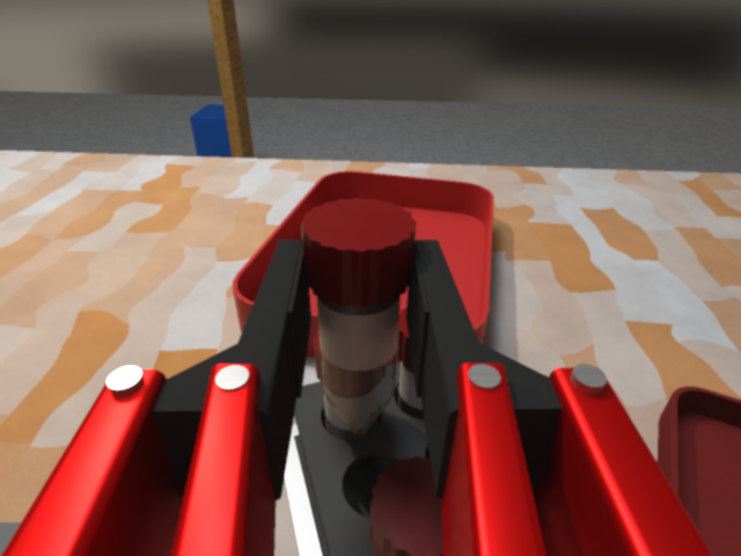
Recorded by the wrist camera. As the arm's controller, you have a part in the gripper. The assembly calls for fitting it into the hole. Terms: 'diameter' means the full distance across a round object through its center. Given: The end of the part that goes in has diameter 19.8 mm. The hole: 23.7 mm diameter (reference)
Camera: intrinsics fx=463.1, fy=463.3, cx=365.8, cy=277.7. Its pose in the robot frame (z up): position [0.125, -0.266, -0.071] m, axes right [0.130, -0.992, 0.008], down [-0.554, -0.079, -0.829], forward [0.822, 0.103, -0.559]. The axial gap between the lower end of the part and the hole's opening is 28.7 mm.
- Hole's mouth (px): (377, 483)
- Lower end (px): (359, 427)
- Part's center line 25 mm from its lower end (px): (358, 366)
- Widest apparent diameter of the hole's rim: 71 px
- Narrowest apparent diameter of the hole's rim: 66 px
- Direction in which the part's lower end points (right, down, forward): [-0.01, 0.83, 0.56]
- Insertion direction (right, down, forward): [-0.01, 0.83, 0.56]
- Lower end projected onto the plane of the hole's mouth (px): (359, 483)
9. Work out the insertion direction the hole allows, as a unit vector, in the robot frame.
[0.00, 0.00, -1.00]
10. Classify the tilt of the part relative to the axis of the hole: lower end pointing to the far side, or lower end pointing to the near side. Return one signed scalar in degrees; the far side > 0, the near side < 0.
0
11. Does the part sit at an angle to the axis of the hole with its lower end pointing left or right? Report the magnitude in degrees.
0 deg
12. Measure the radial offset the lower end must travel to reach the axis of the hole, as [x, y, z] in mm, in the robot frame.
[0.8, -6.1, 0.0]
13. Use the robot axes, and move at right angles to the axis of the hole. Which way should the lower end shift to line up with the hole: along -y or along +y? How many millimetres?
6.1 mm -y
